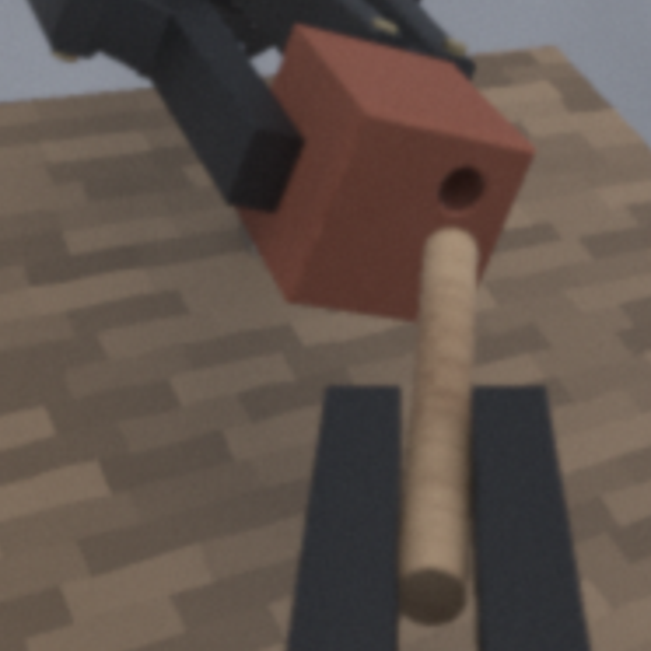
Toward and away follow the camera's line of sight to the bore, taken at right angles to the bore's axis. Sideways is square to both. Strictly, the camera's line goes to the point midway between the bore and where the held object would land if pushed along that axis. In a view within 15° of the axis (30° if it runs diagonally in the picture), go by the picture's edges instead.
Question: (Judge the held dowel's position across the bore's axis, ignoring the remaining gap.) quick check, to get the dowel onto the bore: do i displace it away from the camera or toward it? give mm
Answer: away from the camera, 4.0 mm
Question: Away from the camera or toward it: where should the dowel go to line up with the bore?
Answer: Away from it
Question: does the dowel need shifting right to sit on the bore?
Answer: yes
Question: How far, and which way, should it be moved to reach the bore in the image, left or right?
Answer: 6.0 mm right
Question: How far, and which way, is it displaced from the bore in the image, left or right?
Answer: 6.0 mm left
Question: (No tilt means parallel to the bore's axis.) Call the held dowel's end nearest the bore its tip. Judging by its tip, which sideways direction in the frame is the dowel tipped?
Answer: Right
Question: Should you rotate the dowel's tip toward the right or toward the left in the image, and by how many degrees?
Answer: Toward the left, 20°
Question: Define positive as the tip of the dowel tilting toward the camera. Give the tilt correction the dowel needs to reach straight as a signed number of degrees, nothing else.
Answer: 15
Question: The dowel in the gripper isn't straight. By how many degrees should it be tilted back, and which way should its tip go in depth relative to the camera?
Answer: 15°, tip toward the camera
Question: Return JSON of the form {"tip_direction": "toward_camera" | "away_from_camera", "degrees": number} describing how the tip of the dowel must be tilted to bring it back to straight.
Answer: {"tip_direction": "toward_camera", "degrees": 15}
